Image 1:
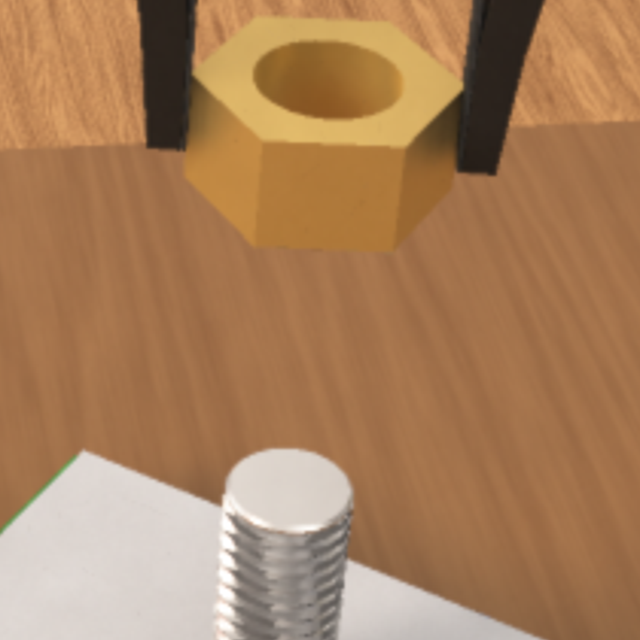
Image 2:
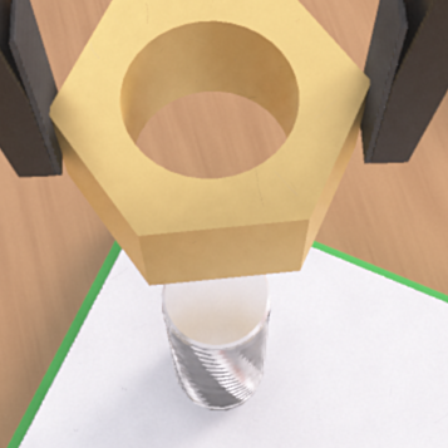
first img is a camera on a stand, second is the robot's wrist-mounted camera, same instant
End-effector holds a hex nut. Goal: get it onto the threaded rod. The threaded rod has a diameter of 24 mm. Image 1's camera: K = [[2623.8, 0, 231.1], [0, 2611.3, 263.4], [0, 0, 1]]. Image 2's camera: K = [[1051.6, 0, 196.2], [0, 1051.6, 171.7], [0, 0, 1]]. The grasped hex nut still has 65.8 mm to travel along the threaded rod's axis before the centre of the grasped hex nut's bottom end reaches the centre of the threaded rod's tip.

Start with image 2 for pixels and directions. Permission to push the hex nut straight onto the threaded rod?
Yes. It's lined up and straight, so slide it straight on.
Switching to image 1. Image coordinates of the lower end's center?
(318, 184)
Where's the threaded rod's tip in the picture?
(289, 487)
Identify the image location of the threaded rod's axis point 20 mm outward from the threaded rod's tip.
(298, 400)
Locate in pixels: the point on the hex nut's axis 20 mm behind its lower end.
(328, 81)
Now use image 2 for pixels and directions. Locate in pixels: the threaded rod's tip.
(216, 294)
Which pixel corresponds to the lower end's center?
(212, 161)
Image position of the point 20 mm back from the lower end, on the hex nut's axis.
(209, 98)
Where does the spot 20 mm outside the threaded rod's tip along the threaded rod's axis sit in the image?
(214, 262)
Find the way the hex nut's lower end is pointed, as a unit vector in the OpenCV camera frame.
[0.03, 0.42, 0.91]
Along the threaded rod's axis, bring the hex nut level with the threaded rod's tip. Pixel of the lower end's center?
(217, 294)
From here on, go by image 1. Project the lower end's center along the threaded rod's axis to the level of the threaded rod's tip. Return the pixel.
(288, 486)
